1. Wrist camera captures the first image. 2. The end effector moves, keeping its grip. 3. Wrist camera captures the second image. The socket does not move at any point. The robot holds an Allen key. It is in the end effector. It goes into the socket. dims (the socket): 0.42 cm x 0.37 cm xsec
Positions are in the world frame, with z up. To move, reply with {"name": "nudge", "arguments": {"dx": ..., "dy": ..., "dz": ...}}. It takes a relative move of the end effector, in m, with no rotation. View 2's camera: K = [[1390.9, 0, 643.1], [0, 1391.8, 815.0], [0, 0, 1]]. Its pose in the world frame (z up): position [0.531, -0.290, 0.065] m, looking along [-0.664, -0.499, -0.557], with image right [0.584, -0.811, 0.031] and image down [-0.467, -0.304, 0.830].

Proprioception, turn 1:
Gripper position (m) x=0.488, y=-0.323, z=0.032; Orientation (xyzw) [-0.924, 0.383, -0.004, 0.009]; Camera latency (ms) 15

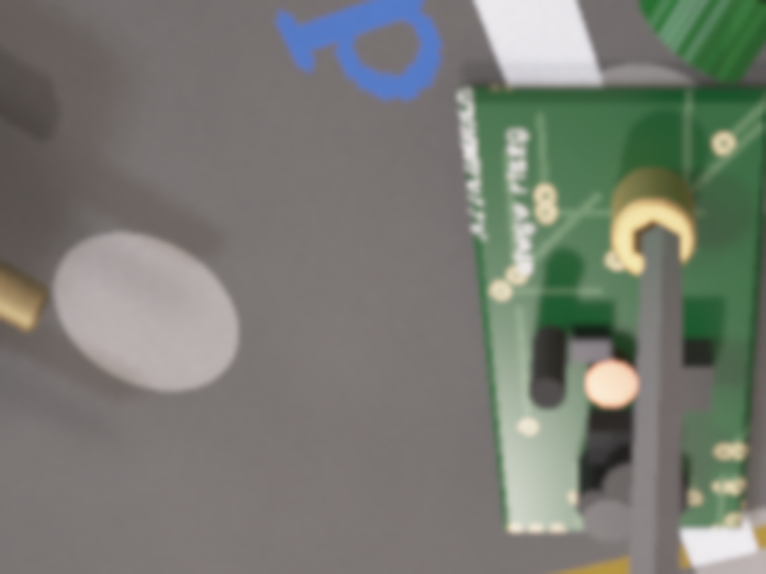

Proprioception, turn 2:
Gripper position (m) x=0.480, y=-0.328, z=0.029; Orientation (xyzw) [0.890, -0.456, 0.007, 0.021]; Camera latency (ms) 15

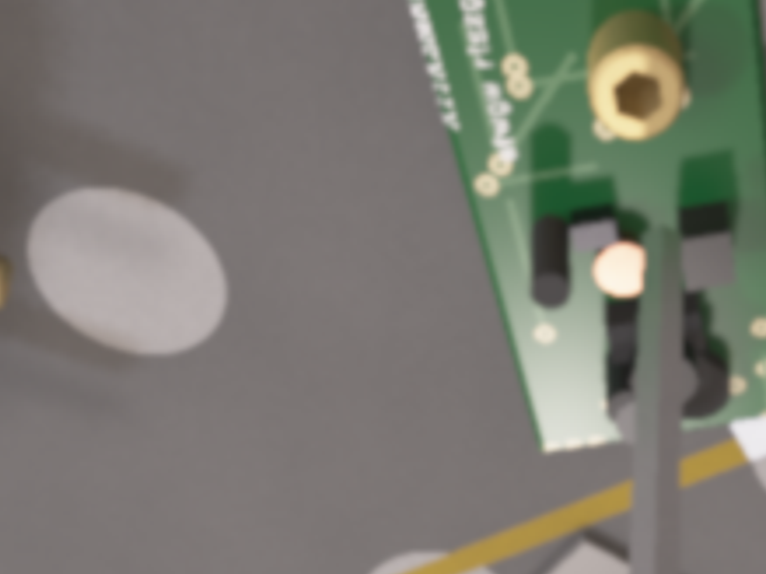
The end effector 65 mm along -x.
{"name": "nudge", "arguments": {"dx": -0.065, "dy": 0.000, "dz": 0.000}}

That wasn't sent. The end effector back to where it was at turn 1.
{"name": "nudge", "arguments": {"dx": 0.008, "dy": 0.005, "dz": 0.003}}

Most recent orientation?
[0.890, -0.456, 0.007, 0.021]
